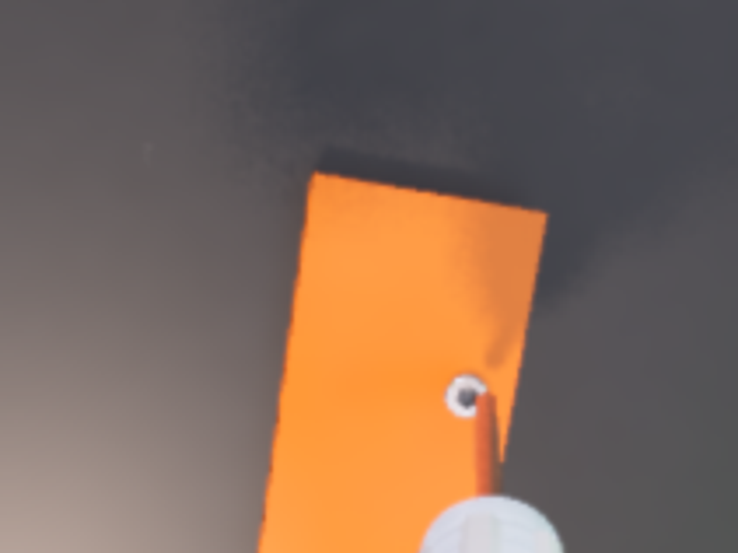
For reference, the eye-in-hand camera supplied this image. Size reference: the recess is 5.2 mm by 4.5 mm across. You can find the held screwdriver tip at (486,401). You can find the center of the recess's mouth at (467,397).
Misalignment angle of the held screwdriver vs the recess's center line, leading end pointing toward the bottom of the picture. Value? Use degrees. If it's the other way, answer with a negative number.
-11
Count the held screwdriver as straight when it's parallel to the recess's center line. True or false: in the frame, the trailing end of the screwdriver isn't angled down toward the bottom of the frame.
False
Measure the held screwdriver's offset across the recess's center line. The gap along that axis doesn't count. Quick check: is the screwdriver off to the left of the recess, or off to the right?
It's off to the right.
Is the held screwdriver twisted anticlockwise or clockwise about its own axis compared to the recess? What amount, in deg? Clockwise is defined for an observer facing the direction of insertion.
Unclear from this view: probably between 13° clockwise and 25° anticlockwise. A closer look or another angle would help.
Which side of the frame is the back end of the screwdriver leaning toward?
Left
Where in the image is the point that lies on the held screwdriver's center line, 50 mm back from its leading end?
(489,519)
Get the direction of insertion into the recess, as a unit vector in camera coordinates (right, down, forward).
[-0.16, -0.24, 0.96]
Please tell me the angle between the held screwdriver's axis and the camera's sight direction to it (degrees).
23°
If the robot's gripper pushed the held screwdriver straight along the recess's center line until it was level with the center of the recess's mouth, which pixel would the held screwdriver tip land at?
(476,391)
